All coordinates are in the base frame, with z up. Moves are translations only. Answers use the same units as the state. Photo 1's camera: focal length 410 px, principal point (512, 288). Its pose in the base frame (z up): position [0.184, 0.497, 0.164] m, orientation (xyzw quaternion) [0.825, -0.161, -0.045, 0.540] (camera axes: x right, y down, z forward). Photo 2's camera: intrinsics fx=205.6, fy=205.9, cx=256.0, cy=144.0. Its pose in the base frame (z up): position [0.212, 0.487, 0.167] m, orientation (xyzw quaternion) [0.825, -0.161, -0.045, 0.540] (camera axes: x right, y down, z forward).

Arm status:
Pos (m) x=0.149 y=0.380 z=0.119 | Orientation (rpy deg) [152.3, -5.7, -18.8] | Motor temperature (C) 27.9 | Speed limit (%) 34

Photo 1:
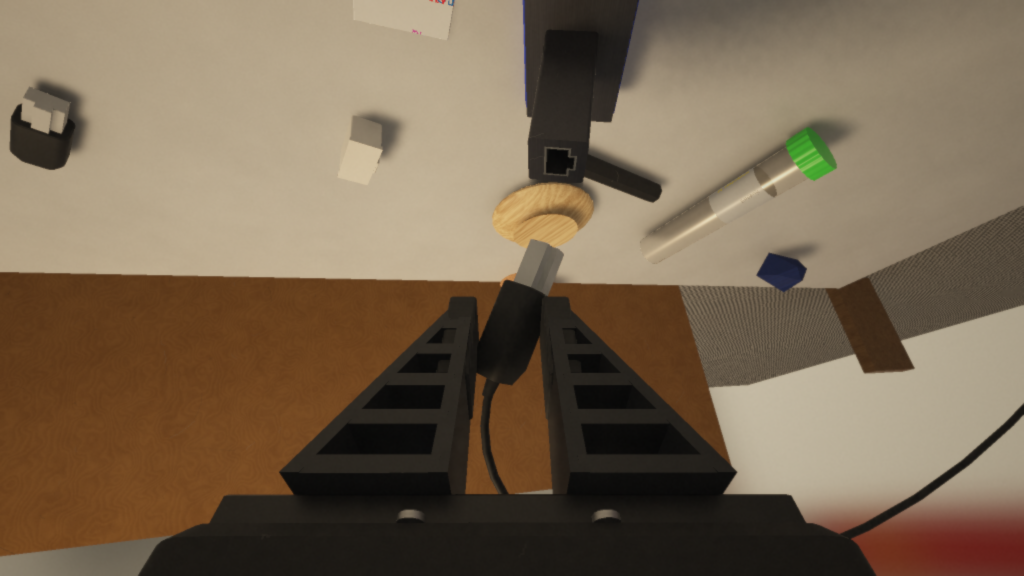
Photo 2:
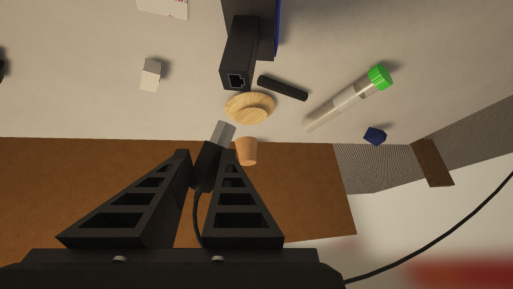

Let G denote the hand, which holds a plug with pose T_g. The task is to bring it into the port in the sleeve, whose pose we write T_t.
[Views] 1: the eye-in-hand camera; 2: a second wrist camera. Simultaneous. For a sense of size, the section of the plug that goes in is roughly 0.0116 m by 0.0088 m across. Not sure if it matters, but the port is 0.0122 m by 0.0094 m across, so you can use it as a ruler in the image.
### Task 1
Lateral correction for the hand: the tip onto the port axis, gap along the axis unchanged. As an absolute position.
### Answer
x=0.150 y=0.385 z=0.119

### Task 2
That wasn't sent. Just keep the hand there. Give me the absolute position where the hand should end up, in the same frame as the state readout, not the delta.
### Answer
x=0.149 y=0.380 z=0.119
